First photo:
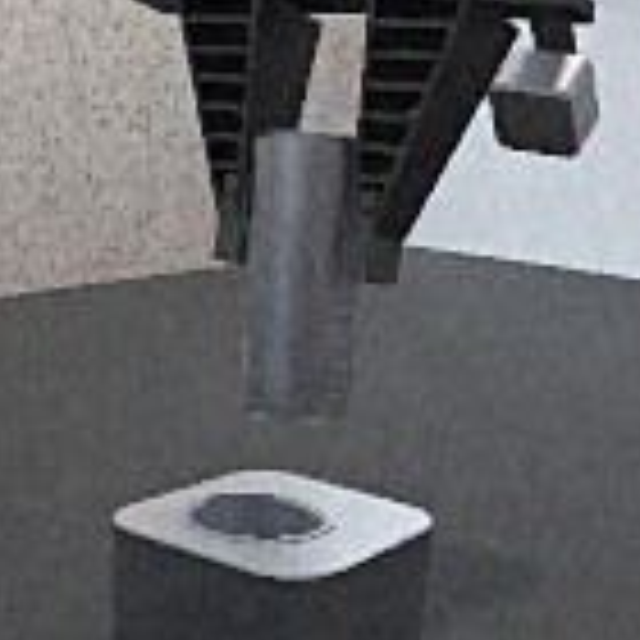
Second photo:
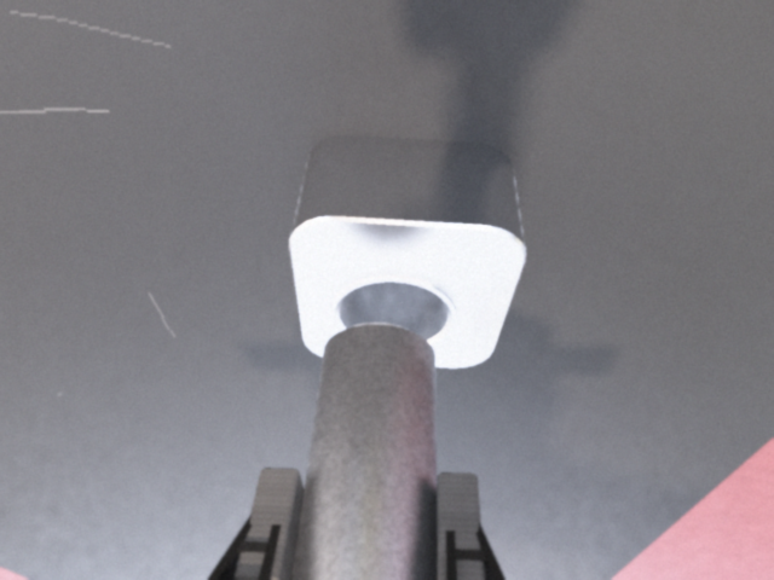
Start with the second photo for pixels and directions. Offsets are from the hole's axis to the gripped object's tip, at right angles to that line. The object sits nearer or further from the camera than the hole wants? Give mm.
Nearer, 17.2 mm.
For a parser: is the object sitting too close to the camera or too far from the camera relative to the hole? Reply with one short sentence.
It is too close to the camera.
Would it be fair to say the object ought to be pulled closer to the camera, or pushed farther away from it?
pushed
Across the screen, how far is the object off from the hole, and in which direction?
3.0 mm to the left
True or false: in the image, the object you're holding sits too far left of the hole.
True
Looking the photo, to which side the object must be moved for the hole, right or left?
Right
